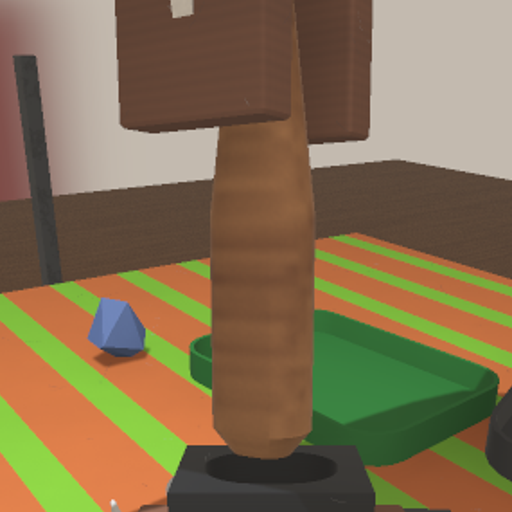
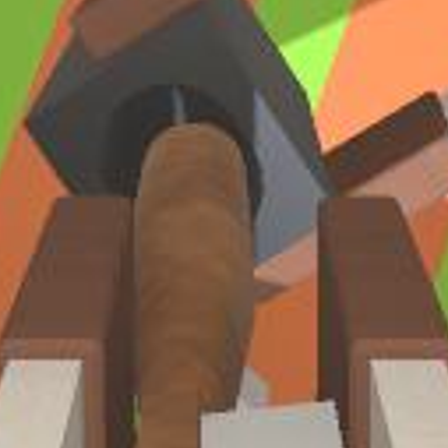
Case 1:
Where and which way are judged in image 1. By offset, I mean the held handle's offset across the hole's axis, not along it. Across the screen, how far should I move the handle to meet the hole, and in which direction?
2 mm to the right
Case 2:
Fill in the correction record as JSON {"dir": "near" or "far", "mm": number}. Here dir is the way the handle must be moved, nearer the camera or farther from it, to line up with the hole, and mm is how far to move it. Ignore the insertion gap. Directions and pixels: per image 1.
{"dir": "far", "mm": 1}
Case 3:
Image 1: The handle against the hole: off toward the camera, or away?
toward the camera
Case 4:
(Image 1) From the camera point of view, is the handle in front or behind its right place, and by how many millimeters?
In front, 1 mm
